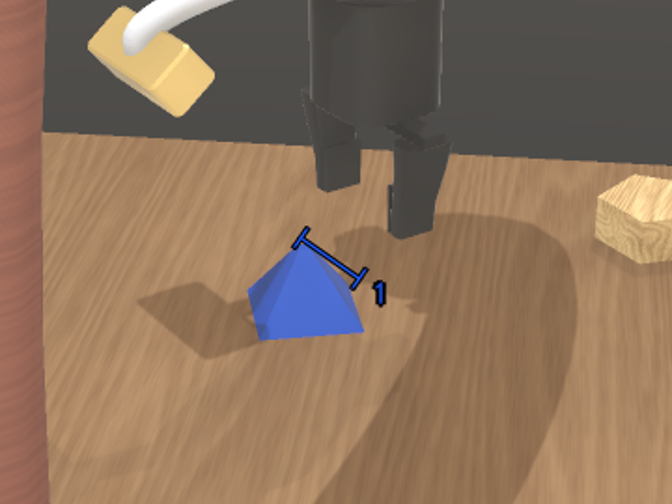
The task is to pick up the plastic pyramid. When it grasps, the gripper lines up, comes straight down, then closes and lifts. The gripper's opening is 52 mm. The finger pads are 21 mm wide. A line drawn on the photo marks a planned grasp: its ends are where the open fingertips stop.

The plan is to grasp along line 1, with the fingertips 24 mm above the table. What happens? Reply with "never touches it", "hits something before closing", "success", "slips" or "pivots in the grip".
slips
